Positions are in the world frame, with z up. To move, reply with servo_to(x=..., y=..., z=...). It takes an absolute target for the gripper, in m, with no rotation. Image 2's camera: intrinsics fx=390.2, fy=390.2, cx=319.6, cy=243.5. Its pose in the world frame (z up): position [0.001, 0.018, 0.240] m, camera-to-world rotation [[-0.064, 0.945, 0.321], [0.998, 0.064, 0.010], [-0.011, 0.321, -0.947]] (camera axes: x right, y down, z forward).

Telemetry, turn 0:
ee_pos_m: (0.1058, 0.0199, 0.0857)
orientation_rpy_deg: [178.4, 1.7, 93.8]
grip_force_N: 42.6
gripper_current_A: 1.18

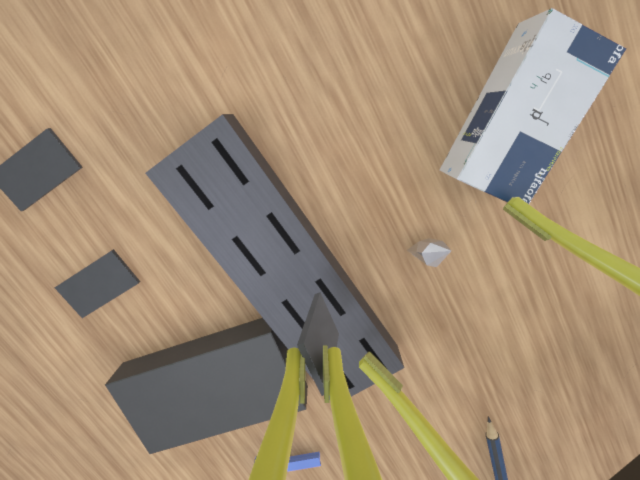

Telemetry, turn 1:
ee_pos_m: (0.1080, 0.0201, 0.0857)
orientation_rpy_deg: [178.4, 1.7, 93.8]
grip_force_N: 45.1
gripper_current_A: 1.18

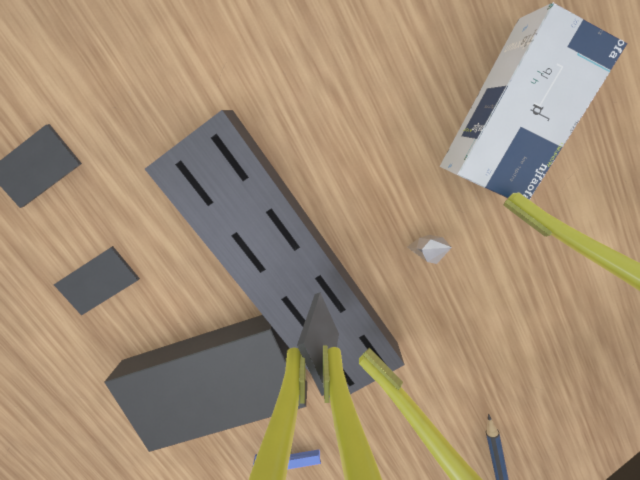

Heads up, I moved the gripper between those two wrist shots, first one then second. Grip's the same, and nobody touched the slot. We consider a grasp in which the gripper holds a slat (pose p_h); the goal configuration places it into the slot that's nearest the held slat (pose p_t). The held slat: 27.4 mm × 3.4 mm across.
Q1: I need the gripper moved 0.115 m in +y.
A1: servo_to(x=0.1080, y=0.1351, z=0.0857)
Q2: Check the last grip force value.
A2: 45.1 N
